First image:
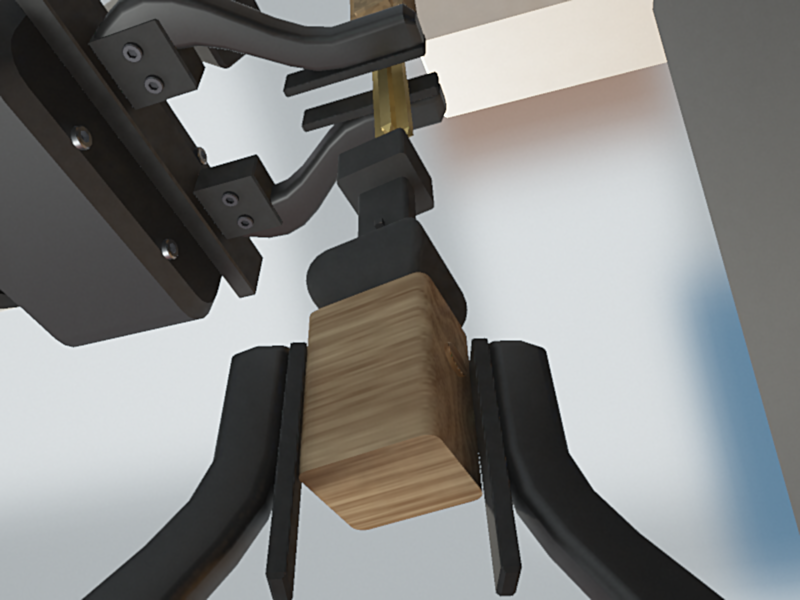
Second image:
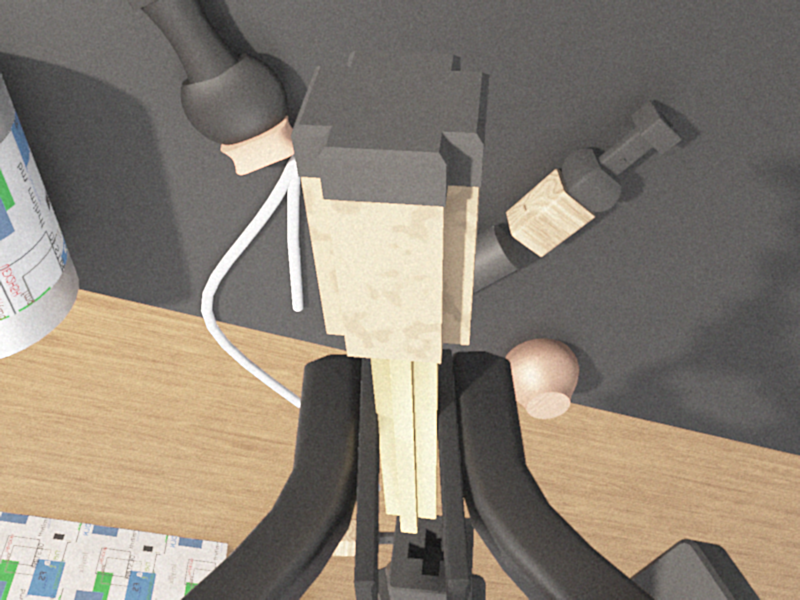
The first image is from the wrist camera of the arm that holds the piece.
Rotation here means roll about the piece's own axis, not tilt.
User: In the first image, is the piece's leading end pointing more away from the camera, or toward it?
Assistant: away
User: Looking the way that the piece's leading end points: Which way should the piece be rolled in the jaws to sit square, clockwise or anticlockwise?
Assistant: clockwise
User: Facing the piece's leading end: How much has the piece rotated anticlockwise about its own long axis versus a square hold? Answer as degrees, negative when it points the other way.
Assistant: -26
